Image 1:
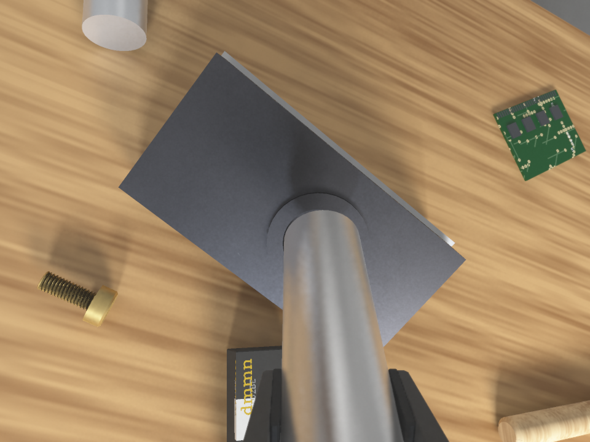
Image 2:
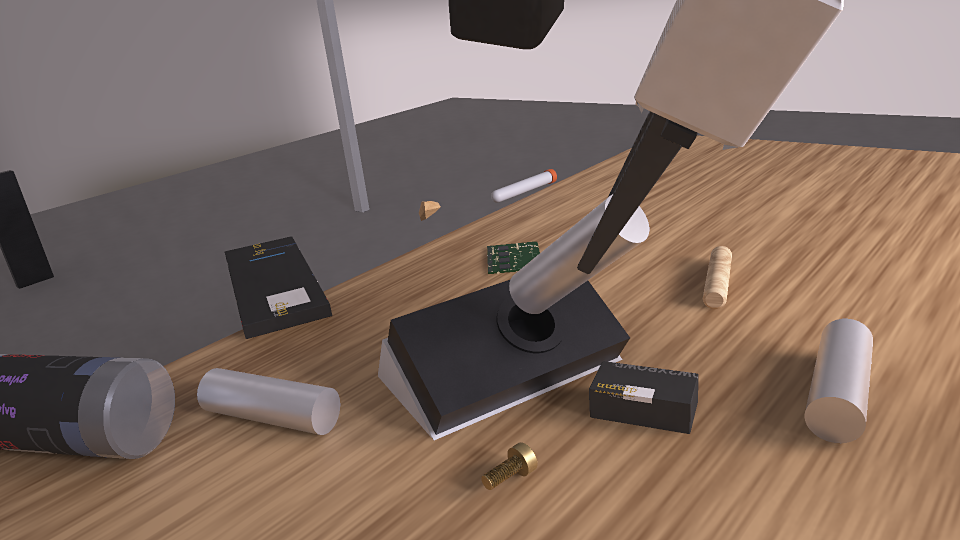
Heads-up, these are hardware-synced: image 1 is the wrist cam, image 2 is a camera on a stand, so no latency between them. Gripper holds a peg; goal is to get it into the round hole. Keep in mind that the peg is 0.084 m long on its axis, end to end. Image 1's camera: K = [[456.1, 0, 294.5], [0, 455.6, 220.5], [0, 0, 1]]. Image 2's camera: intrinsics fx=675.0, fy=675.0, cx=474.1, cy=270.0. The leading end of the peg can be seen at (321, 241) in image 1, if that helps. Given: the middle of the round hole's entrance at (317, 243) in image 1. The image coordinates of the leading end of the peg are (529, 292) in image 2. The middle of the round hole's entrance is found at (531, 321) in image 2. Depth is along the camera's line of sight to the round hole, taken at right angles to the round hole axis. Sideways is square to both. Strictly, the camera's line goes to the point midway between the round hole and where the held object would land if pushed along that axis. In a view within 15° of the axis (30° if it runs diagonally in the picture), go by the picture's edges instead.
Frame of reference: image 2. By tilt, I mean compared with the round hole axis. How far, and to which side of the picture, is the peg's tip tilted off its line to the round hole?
21° to the left
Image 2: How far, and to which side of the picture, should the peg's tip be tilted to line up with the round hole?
21° to the right
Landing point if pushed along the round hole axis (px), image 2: (519, 315)
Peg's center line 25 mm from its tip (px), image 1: (326, 291)
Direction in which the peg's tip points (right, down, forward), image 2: [-0.49, 0.44, 0.76]
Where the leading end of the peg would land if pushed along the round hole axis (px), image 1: (318, 225)
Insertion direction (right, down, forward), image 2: [-0.17, 0.61, 0.77]
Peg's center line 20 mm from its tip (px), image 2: (549, 277)
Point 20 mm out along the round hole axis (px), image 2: (540, 301)
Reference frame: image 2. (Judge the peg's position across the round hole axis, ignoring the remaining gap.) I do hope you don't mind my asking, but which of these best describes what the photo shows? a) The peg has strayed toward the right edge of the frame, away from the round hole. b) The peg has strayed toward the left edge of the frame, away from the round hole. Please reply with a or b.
b
